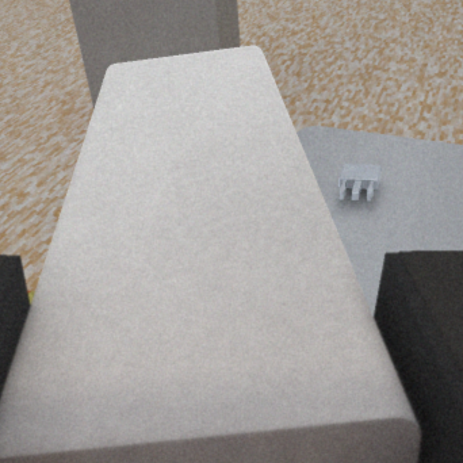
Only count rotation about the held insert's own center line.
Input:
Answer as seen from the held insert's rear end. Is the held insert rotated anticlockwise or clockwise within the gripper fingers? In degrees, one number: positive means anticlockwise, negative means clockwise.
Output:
+6
